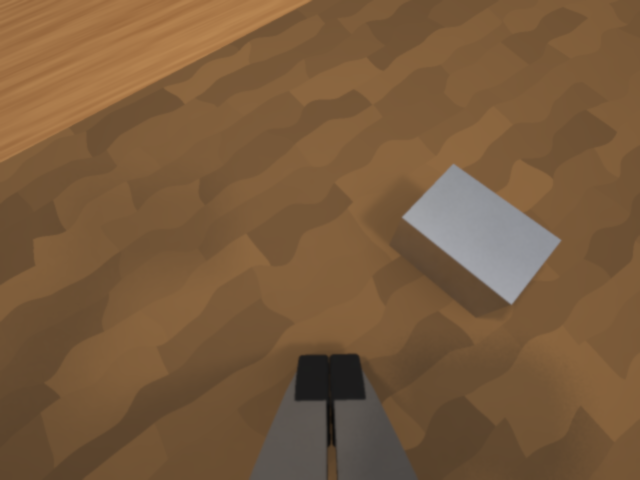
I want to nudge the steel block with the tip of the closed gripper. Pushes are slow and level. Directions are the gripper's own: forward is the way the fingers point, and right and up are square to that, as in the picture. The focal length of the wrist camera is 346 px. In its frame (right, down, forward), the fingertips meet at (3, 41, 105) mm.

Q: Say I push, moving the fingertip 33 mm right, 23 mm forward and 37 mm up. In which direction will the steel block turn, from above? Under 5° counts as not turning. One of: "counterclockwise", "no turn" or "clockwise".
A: clockwise
